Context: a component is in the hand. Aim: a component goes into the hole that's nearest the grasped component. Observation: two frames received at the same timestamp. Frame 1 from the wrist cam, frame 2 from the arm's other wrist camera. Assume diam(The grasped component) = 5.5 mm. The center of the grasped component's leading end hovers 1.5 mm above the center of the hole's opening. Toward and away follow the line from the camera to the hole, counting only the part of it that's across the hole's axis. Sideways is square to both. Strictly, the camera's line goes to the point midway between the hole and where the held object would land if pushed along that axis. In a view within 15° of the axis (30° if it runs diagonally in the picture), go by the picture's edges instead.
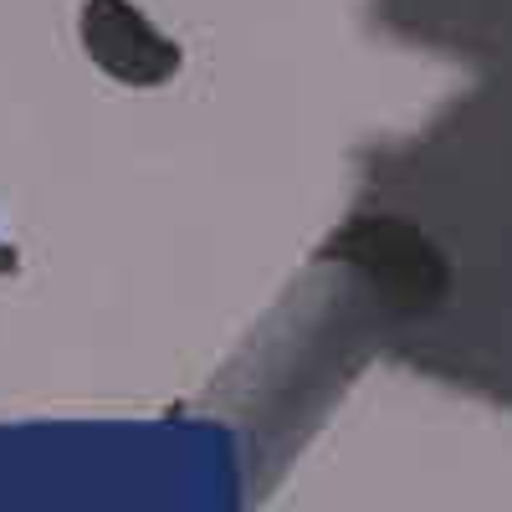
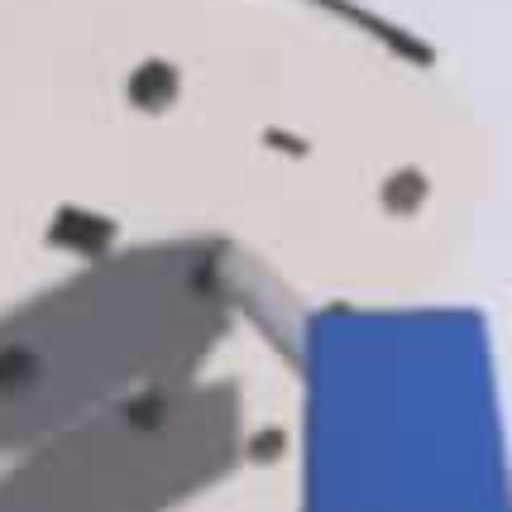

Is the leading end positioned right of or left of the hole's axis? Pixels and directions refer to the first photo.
left
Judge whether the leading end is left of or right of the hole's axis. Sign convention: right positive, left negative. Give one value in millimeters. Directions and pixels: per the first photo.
-0.9
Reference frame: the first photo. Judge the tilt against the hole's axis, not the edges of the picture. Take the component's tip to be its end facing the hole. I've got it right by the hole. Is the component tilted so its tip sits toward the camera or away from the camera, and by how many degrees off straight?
Tip away from the camera, 3°
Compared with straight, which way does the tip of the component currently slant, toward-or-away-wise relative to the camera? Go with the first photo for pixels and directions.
Away from the camera
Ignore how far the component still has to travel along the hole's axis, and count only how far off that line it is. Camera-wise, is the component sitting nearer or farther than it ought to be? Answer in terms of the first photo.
farther
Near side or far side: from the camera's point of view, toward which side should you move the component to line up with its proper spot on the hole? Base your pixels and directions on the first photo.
Near side
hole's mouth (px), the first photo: (390, 269)
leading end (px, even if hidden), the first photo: (341, 305)
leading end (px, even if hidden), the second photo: (235, 267)
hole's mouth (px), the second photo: (214, 280)
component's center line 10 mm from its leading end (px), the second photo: (277, 313)
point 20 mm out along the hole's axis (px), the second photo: (299, 366)
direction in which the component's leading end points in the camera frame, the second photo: [-0.46, -0.50, 0.73]
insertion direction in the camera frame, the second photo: [-0.46, -0.45, 0.77]
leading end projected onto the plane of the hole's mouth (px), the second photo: (229, 261)
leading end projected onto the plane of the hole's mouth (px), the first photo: (352, 289)
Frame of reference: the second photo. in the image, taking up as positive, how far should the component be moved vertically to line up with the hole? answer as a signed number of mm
-2.5 mm
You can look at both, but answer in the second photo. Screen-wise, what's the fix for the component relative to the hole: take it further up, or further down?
Take it further down on the screen.
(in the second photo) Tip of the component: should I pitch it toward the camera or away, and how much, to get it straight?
Away, 3°
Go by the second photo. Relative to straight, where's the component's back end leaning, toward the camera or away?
It's leaning away from the camera.
